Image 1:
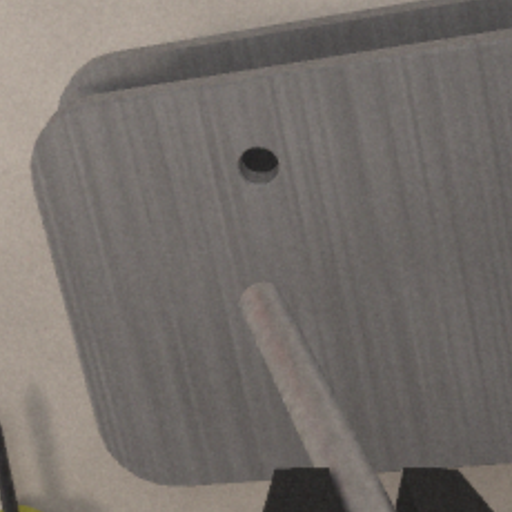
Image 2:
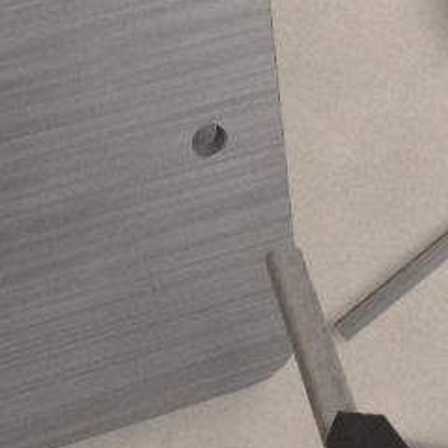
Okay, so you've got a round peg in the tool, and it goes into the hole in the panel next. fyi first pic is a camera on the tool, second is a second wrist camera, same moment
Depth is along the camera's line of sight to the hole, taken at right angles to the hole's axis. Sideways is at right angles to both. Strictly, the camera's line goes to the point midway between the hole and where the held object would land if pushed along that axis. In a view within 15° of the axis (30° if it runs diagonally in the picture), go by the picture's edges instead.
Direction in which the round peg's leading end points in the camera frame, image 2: [-0.12, -0.64, 0.76]
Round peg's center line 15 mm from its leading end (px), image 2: [320, 367]
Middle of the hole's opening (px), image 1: [259, 166]
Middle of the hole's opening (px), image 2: [209, 141]

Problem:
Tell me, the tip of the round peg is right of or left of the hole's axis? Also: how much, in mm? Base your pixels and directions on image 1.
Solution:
Right, 2.0 mm

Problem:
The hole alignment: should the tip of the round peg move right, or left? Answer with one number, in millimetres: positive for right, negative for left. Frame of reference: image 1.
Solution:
-2.0
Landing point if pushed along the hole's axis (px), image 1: [273, 179]
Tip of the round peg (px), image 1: [260, 300]
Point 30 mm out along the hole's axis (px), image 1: [242, 289]
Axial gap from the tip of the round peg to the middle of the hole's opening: 29.1 mm
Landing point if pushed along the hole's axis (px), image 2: [197, 153]

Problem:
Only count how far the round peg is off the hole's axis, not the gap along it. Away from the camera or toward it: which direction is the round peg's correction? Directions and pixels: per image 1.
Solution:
Toward the camera.

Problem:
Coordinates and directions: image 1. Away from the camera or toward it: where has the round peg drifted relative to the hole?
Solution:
Away from it

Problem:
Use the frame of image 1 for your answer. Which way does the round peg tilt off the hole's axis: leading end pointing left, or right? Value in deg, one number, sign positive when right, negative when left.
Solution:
-21

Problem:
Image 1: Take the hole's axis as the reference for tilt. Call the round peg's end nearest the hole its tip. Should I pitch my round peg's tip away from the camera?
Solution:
Yes.
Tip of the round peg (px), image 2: [283, 257]
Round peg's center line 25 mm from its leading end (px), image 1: [349, 478]
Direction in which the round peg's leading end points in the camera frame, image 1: [-0.15, -0.38, 0.91]
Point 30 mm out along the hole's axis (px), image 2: [301, 246]
